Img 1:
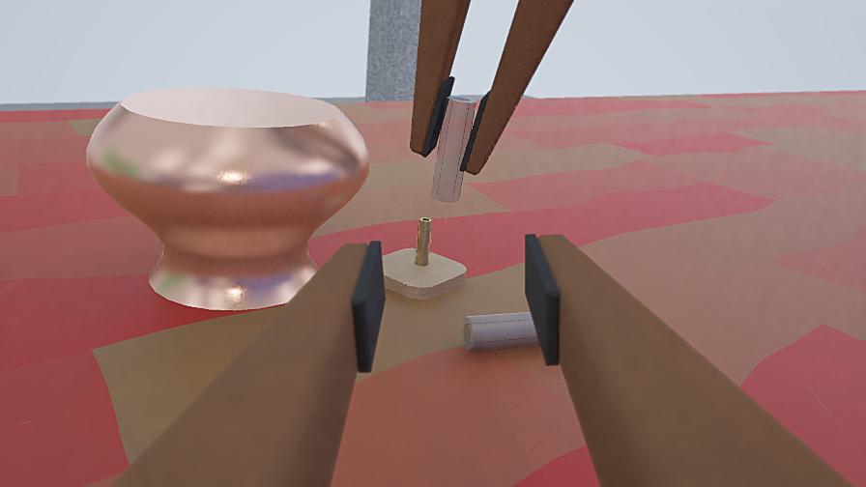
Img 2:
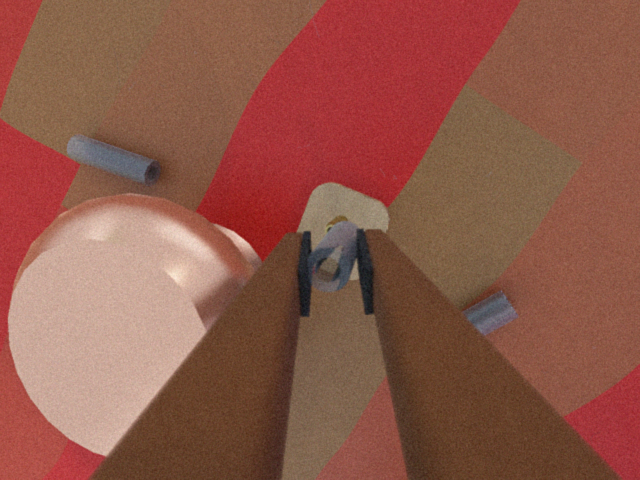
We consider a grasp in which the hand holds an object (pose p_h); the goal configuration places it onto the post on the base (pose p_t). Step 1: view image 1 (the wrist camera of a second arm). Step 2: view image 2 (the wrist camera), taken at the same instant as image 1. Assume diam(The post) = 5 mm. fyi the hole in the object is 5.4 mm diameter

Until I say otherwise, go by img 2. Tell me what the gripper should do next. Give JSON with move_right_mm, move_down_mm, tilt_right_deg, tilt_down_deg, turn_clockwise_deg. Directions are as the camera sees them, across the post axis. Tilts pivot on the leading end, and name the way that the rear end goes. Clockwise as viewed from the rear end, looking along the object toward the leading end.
{"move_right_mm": -5.8, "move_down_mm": -0.1, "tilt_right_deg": -4, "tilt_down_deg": -1, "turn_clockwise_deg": 0}
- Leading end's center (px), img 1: (444, 197)
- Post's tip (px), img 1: (425, 219)
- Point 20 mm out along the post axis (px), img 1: (431, 161)
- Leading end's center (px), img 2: (345, 237)
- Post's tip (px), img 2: (331, 231)
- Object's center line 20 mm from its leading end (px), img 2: (335, 255)
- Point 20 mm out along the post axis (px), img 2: (314, 245)
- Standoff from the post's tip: 9 mm
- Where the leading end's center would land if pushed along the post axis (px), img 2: (350, 232)
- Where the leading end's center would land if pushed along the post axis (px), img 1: (442, 223)
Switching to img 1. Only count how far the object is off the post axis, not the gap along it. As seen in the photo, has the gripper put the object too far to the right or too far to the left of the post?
It has put it too far to the right.
